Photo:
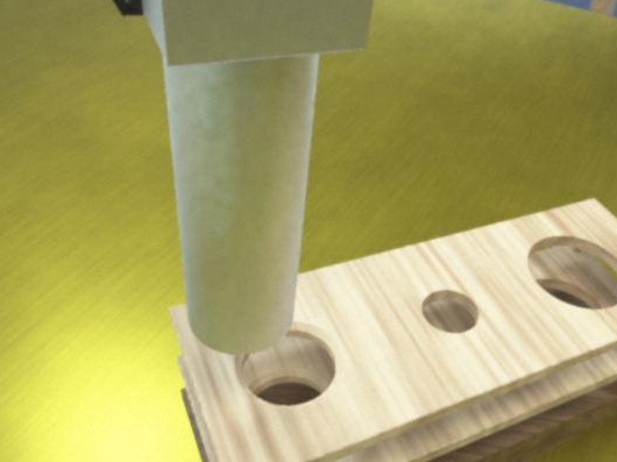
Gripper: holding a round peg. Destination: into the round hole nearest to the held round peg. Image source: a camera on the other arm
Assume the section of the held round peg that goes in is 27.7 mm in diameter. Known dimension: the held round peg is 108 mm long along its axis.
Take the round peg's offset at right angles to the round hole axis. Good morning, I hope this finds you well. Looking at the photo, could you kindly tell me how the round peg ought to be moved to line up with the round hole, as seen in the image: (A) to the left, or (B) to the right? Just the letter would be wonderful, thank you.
B
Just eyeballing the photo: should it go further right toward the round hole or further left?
It should go further right.
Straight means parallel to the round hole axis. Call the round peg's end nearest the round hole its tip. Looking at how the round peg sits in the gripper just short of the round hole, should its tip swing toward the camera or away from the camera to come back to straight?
Its tip should swing 5° toward the camera.
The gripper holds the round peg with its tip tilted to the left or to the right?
The tip is tilted to the left.
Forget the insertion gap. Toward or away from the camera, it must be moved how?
Away from the camera
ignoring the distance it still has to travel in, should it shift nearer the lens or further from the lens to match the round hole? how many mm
further from the lens, 5 mm
